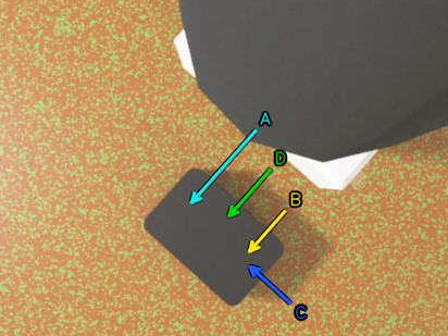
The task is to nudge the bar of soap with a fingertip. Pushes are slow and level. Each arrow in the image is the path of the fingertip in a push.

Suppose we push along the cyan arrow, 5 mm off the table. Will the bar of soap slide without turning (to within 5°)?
No.
